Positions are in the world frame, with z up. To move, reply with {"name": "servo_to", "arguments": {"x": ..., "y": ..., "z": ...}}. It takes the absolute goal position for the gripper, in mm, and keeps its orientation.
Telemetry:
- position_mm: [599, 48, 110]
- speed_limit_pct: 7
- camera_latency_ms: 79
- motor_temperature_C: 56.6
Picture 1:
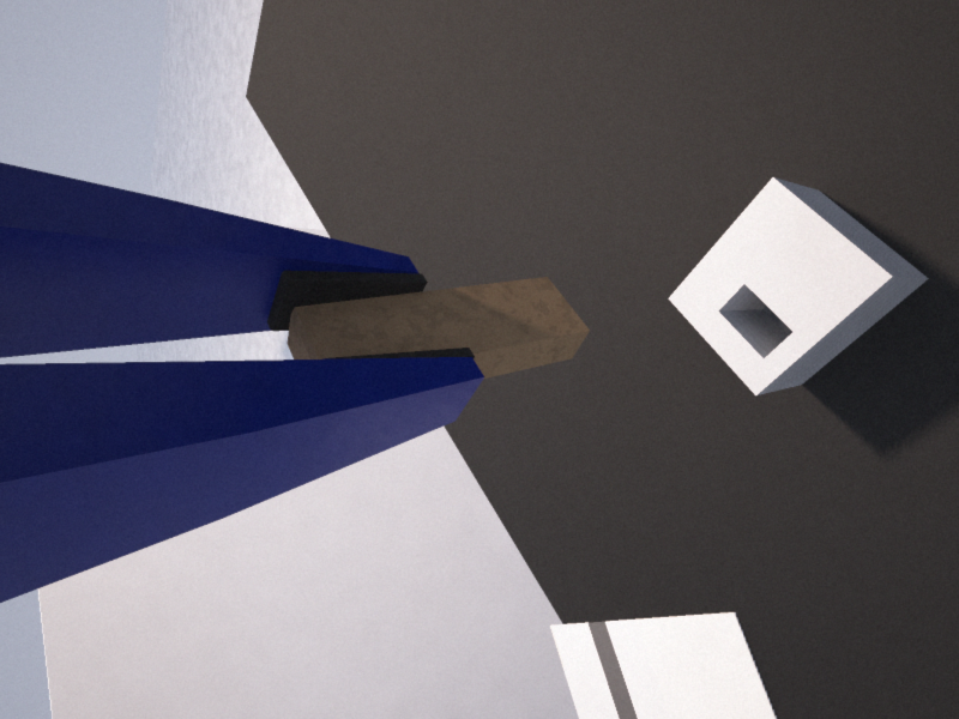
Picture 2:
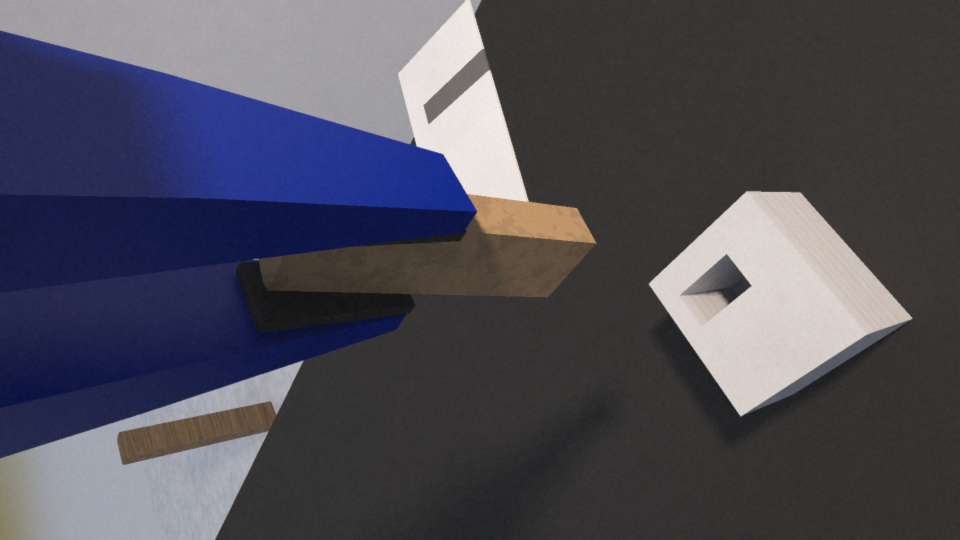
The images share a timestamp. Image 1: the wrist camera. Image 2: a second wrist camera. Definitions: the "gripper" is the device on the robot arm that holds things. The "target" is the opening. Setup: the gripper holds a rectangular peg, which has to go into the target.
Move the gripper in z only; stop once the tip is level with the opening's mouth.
{"name": "servo_to", "arguments": {"x": 599, "y": 48, "z": 55}}

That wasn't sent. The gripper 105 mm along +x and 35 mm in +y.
{"name": "servo_to", "arguments": {"x": 704, "y": 83, "z": 110}}
